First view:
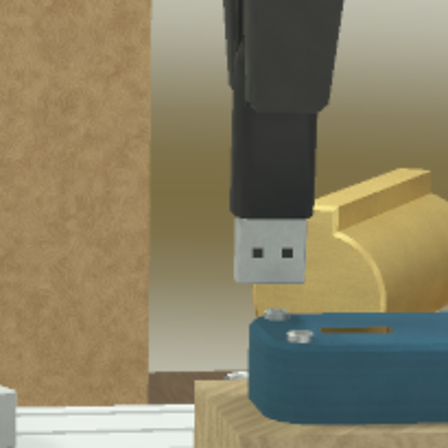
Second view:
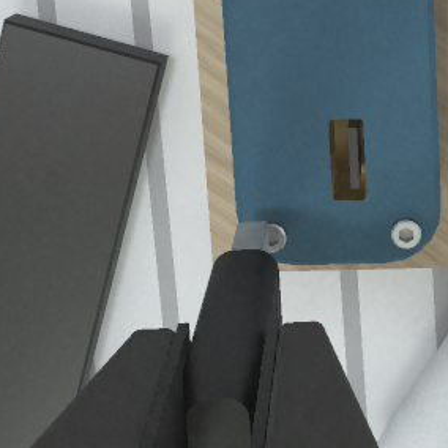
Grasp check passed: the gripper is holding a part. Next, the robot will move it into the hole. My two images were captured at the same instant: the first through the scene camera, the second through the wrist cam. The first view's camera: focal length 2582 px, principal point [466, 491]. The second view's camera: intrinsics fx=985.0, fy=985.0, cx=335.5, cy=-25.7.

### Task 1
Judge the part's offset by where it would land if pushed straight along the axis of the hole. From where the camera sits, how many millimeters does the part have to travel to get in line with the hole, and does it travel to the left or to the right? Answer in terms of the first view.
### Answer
15 mm, to the right
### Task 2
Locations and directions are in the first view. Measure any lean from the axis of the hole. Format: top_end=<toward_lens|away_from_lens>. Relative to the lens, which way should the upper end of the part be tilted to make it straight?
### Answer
top_end=away_from_lens
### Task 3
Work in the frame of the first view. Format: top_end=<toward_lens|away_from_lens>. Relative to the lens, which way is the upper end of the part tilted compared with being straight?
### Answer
top_end=toward_lens
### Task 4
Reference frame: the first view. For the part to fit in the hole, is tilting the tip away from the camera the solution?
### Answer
No
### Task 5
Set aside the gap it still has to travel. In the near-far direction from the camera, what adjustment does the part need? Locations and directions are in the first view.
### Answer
Move it nearer the camera.
